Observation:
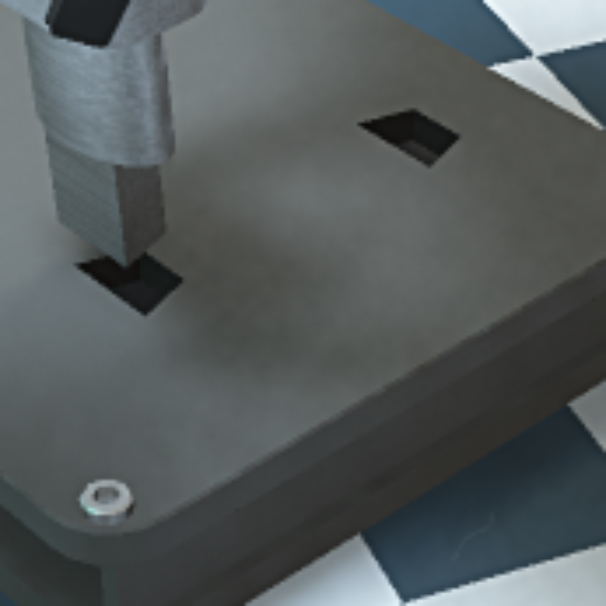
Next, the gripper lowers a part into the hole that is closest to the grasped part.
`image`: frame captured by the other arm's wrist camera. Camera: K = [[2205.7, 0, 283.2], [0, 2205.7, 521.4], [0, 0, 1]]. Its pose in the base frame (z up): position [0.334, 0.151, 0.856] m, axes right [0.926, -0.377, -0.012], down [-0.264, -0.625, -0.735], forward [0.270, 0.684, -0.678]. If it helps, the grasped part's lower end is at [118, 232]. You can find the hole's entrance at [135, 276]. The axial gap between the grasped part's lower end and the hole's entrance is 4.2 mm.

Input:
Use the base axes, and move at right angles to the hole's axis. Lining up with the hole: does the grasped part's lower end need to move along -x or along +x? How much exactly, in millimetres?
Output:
+x, 0.6 mm

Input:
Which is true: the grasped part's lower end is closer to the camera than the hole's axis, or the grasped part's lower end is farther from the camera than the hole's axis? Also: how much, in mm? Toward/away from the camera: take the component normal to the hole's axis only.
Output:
farther, 3.6 mm

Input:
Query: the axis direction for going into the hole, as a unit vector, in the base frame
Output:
[0.00, 0.00, -1.00]

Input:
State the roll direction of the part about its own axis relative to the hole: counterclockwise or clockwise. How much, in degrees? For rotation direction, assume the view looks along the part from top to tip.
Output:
clockwise, 0.6 degrees

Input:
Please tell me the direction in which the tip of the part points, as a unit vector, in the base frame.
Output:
[0.04, -0.02, -1.00]

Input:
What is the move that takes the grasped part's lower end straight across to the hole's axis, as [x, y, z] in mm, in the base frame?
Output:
[0.6, -4.0, 0.0]

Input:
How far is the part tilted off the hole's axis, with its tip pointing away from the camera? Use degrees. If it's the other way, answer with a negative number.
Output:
-0.7

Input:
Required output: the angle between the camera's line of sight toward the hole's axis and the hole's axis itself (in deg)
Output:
53.8 degrees

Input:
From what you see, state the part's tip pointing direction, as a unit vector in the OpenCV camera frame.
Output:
[0.06, 0.74, 0.67]

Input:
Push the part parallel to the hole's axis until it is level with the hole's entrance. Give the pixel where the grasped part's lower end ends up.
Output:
[120, 260]
